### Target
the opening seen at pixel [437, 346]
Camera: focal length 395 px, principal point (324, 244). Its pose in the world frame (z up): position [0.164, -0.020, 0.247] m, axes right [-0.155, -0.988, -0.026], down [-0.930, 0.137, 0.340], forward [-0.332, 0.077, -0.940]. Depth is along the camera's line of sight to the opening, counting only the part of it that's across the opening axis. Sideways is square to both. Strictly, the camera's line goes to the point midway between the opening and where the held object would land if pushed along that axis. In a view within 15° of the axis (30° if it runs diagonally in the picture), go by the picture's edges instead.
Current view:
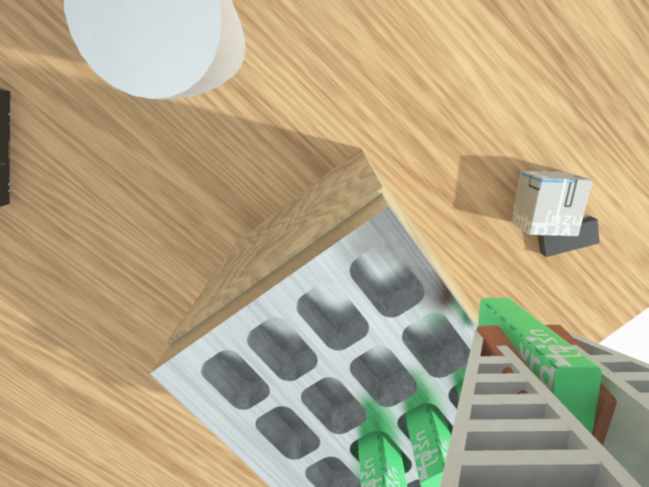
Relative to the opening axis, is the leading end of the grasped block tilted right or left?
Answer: Left
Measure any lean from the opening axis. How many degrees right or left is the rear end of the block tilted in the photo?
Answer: 5° right.
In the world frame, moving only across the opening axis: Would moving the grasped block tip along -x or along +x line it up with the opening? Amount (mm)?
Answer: -x, 9.8 mm
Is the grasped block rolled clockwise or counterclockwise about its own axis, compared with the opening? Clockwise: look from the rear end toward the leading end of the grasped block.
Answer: Clockwise
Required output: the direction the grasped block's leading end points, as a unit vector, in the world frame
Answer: [-0.11, 0.06, -0.99]
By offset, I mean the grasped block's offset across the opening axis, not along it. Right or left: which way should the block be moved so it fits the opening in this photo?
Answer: left
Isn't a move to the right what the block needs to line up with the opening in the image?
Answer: No
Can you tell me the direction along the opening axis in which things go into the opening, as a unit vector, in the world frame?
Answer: [0.00, 0.00, -1.00]
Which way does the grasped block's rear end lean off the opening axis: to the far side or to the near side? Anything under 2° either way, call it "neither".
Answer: Near side
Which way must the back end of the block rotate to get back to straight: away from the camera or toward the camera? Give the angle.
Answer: Away from the camera, 5°
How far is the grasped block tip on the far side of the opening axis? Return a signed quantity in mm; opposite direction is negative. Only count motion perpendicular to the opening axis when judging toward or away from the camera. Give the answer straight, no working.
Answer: -3.1
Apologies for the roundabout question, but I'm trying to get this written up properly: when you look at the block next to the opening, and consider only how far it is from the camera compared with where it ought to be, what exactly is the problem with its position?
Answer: It's too close to the camera
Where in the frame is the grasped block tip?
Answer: (493, 324)
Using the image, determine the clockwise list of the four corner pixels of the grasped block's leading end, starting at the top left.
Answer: (479, 297), (511, 297), (506, 350), (475, 351)
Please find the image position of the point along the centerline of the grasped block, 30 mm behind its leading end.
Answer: (549, 379)
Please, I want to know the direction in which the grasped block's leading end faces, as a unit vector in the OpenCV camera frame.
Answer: [-0.01, -0.23, 0.97]
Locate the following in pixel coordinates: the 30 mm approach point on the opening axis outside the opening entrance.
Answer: (465, 413)
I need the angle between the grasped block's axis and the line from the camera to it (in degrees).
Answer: 34°
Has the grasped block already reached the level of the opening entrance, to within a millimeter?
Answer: No
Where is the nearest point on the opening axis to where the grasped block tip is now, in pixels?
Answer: (441, 357)
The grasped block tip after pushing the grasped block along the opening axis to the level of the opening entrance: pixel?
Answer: (486, 314)
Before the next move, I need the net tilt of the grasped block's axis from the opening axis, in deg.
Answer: 7°
